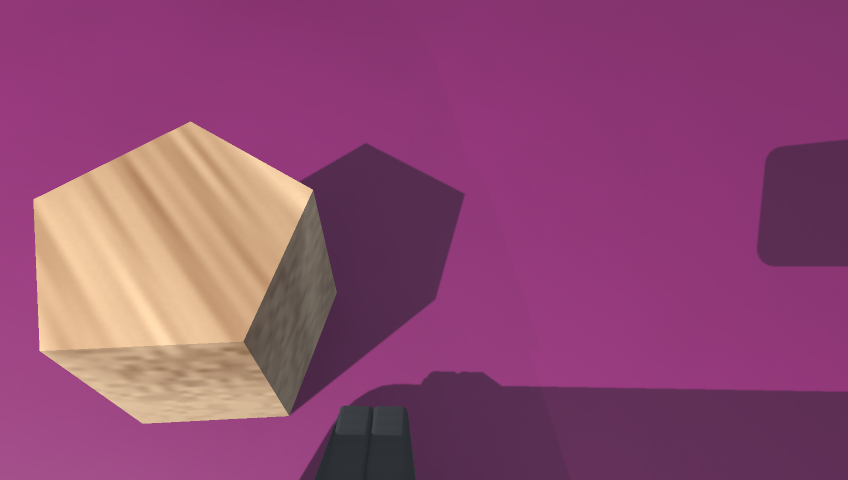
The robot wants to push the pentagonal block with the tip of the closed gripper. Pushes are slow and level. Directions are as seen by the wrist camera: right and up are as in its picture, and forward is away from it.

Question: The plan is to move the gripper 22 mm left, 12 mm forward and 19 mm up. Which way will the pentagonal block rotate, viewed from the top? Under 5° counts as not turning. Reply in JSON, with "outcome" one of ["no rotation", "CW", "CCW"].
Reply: {"outcome": "no rotation"}

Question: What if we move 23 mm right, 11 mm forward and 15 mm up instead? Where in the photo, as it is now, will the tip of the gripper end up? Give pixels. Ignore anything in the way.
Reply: [488, 371]

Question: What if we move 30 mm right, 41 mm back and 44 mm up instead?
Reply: [595, 219]
